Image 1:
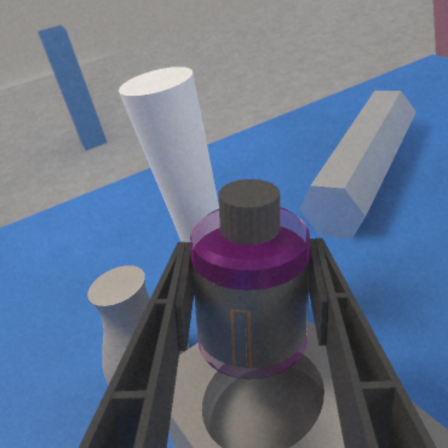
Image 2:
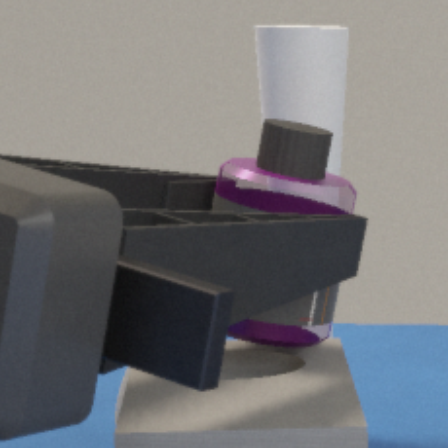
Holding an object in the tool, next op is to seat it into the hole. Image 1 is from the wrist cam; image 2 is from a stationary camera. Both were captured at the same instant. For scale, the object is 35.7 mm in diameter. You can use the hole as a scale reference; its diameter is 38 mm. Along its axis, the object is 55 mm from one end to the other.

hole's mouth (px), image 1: (262, 395)
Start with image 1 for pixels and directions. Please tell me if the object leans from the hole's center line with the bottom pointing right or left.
left
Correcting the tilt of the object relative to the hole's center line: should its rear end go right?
no
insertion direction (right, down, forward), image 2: [-0.02, 0.98, 0.18]
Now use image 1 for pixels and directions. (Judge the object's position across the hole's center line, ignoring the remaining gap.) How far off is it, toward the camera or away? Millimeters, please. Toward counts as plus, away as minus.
-16 mm
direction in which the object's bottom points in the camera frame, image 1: [0.01, 0.92, 0.38]
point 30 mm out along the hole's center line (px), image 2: (228, 247)
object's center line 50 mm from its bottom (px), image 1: (249, 207)
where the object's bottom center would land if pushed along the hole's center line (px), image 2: (261, 352)
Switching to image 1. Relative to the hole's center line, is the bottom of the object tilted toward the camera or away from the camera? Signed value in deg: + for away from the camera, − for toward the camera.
-1
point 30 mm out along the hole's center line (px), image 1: (241, 324)
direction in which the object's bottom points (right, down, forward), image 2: [-0.22, 0.96, 0.19]
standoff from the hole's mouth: 0.6 cm
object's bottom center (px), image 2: (261, 330)
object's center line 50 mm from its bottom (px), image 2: (295, 144)
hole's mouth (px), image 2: (230, 364)
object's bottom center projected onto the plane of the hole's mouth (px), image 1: (256, 353)
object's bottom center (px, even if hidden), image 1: (252, 340)
